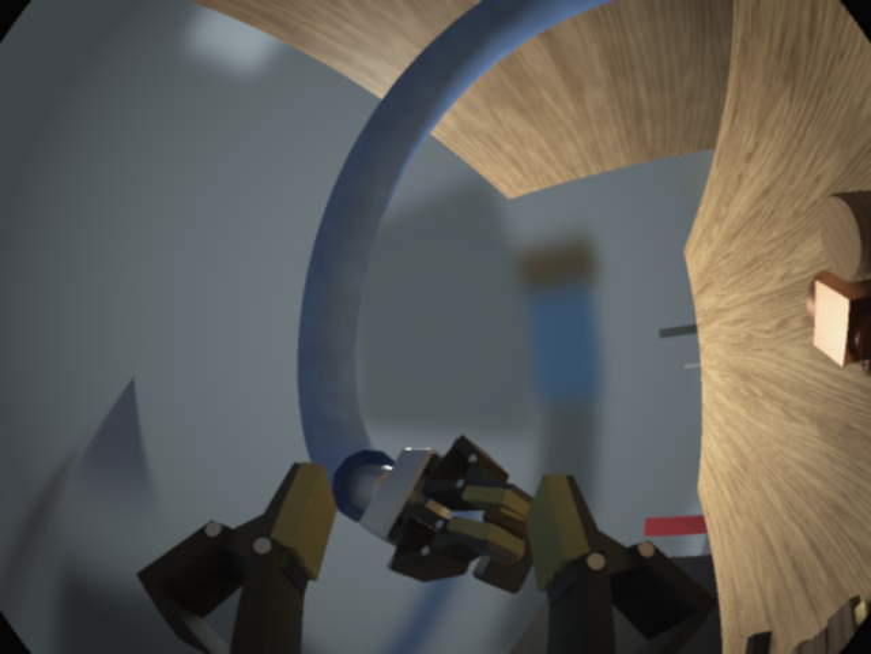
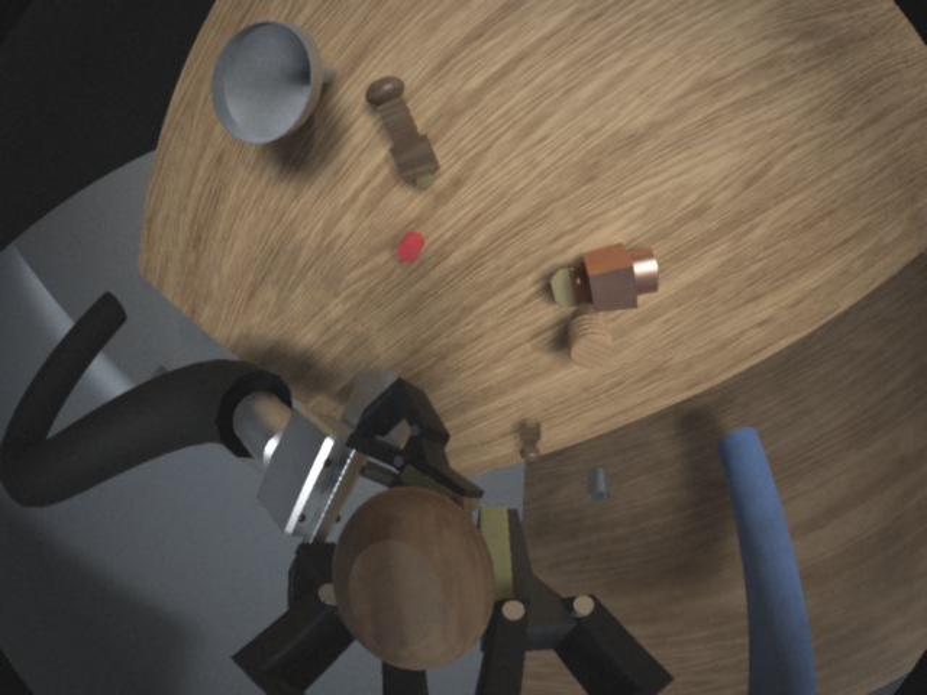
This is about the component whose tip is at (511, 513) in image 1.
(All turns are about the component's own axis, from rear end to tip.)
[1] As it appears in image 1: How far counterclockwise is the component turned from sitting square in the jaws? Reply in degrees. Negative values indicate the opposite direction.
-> -7
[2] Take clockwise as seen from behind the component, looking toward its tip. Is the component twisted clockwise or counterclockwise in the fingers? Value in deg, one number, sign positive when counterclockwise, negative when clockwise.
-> 7
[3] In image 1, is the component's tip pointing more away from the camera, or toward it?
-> toward
